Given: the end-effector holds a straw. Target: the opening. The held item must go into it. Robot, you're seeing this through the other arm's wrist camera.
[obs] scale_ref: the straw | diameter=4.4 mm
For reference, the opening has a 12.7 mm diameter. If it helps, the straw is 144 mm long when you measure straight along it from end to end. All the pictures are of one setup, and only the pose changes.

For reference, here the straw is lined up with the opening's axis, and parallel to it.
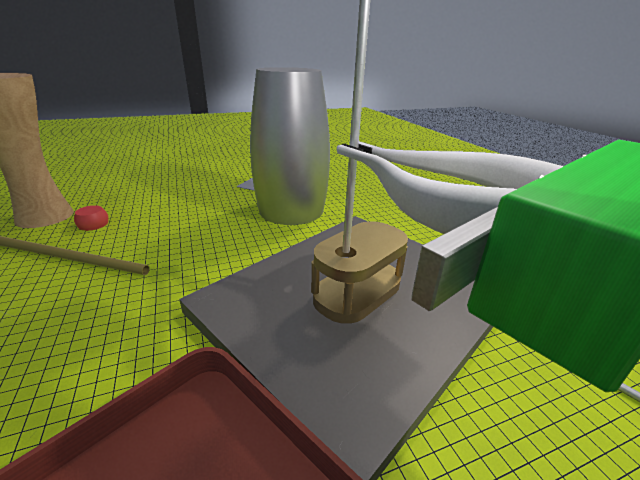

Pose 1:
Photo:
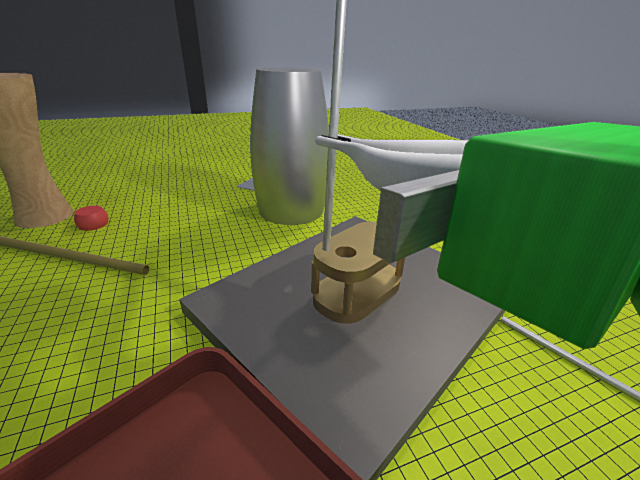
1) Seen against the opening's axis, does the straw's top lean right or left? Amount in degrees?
right, 1°
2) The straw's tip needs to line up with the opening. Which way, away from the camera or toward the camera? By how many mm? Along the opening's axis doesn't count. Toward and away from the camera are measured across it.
away, 6 mm
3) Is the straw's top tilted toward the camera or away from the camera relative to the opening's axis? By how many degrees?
away, 5°
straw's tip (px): (326, 249)
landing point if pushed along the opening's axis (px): (325, 256)

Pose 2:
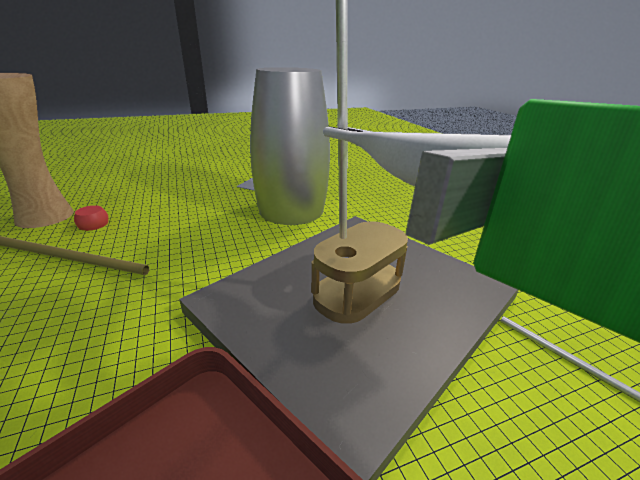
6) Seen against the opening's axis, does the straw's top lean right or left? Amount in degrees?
left, 3°
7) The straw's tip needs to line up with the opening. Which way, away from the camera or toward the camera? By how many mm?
away, 1 mm
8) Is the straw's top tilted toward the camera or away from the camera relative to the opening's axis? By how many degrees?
toward, 8°
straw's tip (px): (343, 236)
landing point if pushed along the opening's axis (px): (342, 252)

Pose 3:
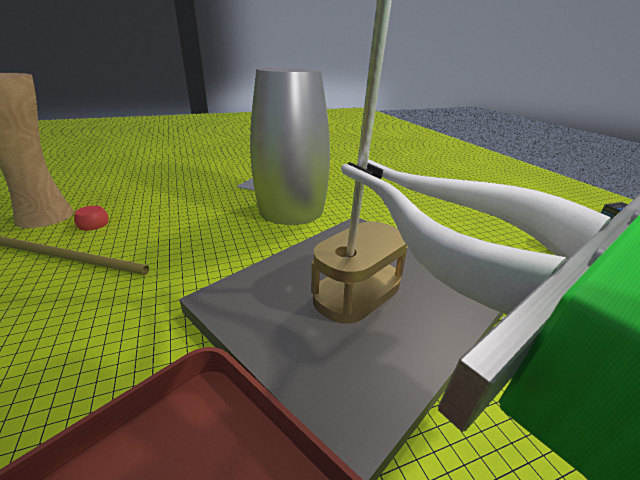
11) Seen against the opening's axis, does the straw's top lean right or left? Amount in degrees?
right, 2°
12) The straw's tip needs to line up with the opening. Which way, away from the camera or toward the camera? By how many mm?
away, 2 mm
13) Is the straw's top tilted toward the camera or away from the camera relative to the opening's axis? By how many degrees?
toward, 20°
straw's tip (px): (350, 253)
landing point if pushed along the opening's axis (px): (350, 254)

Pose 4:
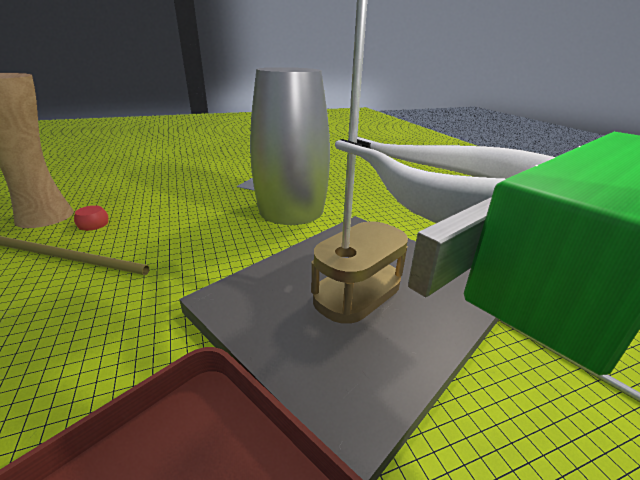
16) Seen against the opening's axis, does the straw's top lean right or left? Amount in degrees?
0°
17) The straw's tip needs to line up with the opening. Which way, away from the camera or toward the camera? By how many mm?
toward, 2 mm
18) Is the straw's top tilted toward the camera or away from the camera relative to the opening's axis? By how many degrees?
0°
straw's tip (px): (345, 246)
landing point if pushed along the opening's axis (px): (345, 249)

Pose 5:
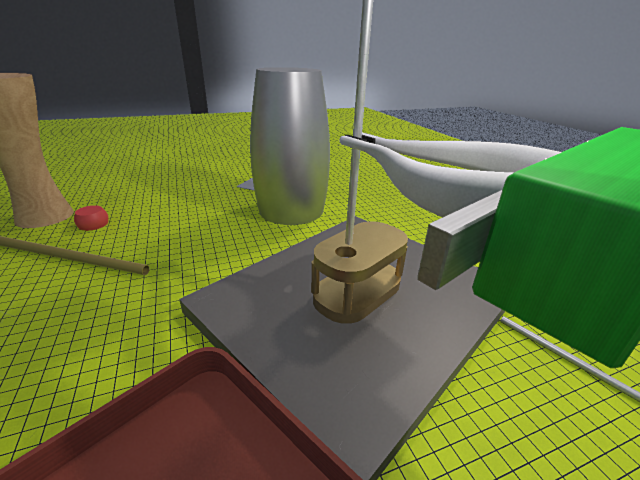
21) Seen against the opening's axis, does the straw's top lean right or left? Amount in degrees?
0°
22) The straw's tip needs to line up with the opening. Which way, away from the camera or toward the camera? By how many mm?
toward, 3 mm
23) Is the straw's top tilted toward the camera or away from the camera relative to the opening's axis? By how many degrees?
0°
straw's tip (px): (348, 242)
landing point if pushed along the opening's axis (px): (348, 249)

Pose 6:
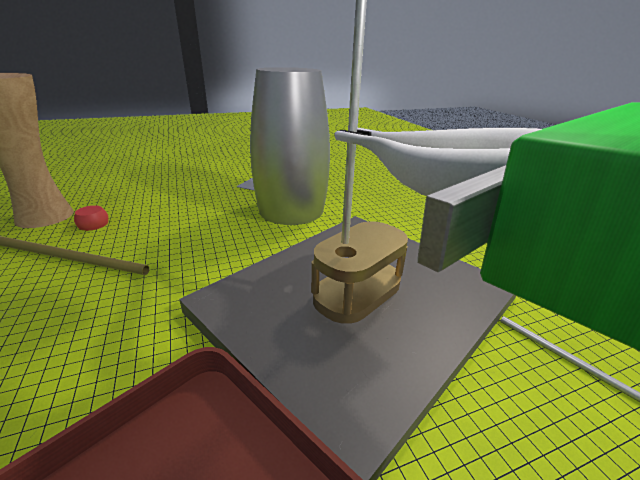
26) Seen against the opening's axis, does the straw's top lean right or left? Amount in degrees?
0°
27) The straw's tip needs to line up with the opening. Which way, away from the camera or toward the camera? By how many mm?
away, 2 mm
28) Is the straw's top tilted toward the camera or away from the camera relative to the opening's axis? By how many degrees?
0°
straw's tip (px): (345, 242)
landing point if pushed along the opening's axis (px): (344, 253)

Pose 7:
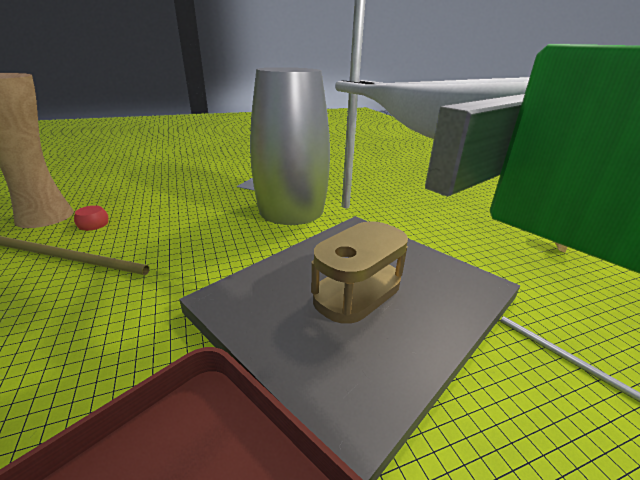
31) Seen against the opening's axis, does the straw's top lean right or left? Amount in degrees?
0°
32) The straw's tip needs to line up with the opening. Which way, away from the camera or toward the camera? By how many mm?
away, 1 mm
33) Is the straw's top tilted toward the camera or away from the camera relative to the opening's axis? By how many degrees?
0°
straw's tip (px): (345, 206)
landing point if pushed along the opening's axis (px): (342, 252)
